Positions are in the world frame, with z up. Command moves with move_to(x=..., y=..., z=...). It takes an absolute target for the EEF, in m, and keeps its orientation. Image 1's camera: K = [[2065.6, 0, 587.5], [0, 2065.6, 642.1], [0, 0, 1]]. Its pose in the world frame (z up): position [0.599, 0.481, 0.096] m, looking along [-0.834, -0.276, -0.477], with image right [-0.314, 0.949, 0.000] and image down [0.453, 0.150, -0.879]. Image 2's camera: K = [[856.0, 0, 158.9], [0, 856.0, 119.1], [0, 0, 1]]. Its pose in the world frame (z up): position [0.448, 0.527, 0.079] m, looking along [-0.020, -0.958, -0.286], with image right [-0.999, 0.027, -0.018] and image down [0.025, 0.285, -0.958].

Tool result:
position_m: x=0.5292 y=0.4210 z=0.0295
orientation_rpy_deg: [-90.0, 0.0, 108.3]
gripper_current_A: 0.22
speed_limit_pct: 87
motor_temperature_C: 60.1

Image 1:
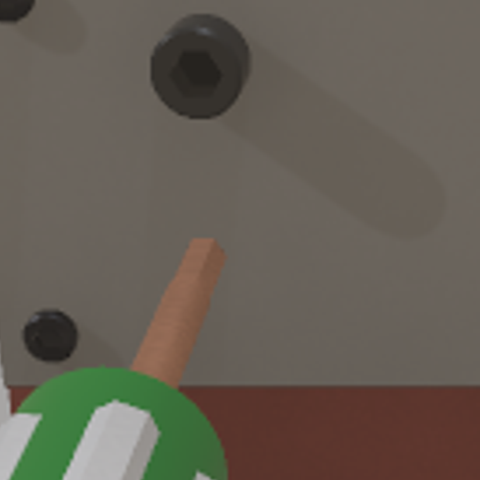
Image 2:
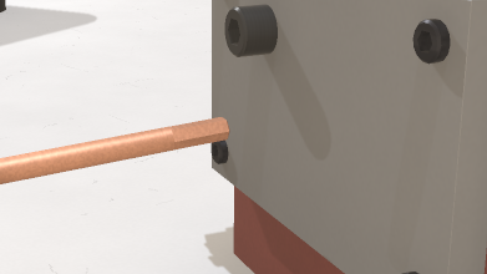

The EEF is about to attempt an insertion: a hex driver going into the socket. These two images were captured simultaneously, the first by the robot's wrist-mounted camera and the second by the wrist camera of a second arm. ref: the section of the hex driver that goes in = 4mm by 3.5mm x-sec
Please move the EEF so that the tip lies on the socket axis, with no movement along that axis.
move_to(x=0.5291, y=0.4213, z=0.0458)
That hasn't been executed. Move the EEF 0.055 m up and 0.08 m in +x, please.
move_to(x=0.6092, y=0.4210, z=0.0845)
